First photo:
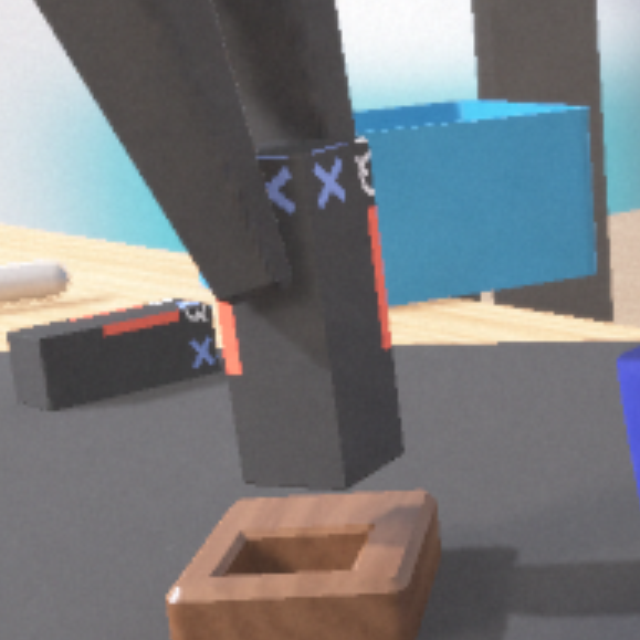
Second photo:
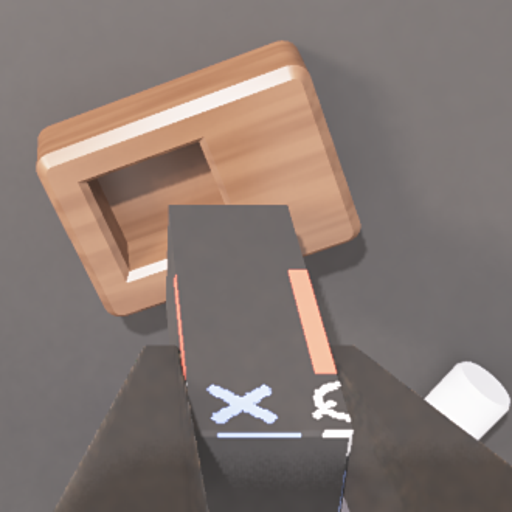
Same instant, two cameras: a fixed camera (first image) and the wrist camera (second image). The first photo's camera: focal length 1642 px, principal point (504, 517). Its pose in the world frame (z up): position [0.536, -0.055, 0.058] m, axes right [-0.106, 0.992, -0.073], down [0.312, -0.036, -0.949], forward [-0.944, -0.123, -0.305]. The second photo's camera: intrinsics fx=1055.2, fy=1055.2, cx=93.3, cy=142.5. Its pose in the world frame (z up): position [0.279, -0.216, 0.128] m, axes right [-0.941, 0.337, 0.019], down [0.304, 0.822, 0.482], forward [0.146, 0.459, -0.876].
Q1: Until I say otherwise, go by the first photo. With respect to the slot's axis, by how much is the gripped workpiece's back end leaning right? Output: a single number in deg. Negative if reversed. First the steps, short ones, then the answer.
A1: Leading end at (325, 469)
50 mm back along its center line: (283, 152)
If it were straight, that would be at (290, 150)
The difference has a component of 7.1 px left
At about 6.71 px/mm, that's 7.1 / 6.71 = 1.1 mm
Its back end leans asin(1.1 / 50) = 1° that way, so its leading end points right
Answer: -1
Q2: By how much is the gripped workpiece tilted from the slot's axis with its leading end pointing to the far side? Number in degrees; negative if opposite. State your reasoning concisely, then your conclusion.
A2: If it were straight, the gripped workpiece would be seen about 74° from end-on
It's seen about 73° from end-on
Its back end leans 74 - 73 = 1° to the near side, so its leading end points to the far side
Answer: 1
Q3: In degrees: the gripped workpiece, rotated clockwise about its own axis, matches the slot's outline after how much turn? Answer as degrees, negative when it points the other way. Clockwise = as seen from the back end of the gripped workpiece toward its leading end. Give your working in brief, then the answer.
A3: Across its leading end, its midline runs from (278, 467) to (373, 472)
Matched to the slot, that would run from (270, 473) to (380, 466)
So it's rolled about 22° clockwise
Answer: -22
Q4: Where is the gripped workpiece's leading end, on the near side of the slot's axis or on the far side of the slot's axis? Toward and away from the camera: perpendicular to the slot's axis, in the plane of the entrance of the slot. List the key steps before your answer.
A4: The first photo: leading end at (325, 469), slot at (295, 549)
The second photo: leading end at (224, 252), slot at (163, 212)
Let g be the gap along the axis, d the offset away from the first photo's camera, and s the offset to the right in the first photo
s ≈ 6.1 mm
In the first photo it looks 12.0 mm out along the axis: 0.95 g + 0.31 d = 12.0
In the second photo it looks 8.8 mm across the axis (right is positive): 0.9 d + 0.43 s = 8.8
Solving: g = 10.4 mm, d = 6.9 mm
Answer: Far side
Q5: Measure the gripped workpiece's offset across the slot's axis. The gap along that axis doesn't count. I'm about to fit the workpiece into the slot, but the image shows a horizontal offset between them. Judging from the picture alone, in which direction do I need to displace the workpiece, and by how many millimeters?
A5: Left, 6.1 mm.
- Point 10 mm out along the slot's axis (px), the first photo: (288, 488)
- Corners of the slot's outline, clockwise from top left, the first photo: (246, 531), (368, 525), (349, 567), (218, 574)
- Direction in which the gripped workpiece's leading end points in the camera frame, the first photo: [0.09, 0.94, 0.33]
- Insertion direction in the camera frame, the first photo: [0.07, 0.95, 0.31]
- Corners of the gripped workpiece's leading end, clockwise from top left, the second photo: (171, 205), (283, 205), (275, 296), (168, 296)
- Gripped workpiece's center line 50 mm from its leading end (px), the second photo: (266, 488)
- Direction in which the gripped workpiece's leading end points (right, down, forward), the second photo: [0.01, -0.48, 0.88]
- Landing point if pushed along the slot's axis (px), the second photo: (216, 217)
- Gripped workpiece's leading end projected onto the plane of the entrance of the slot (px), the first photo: (332, 531)
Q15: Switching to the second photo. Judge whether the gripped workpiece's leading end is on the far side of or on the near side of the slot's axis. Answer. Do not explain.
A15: Far side
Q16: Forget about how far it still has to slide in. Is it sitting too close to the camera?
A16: No
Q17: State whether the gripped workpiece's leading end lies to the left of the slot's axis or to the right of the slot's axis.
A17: Right
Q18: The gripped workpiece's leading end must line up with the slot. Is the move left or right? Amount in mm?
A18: Left, 8.7 mm
